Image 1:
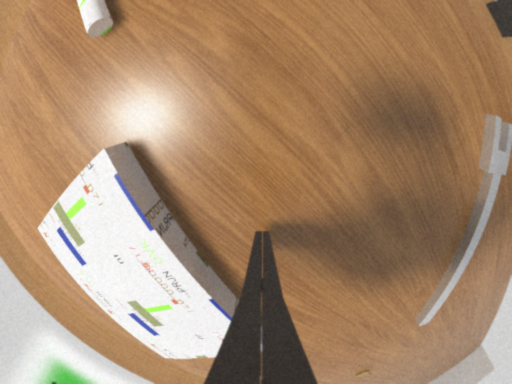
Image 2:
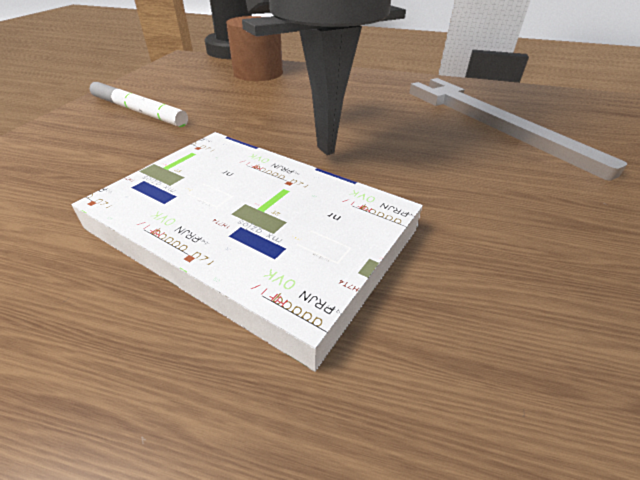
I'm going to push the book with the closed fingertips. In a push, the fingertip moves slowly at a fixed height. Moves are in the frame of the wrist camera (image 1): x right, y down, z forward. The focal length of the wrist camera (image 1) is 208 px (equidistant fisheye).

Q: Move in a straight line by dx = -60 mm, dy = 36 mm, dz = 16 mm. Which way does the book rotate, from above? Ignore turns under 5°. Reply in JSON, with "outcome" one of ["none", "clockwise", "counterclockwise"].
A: {"outcome": "none"}
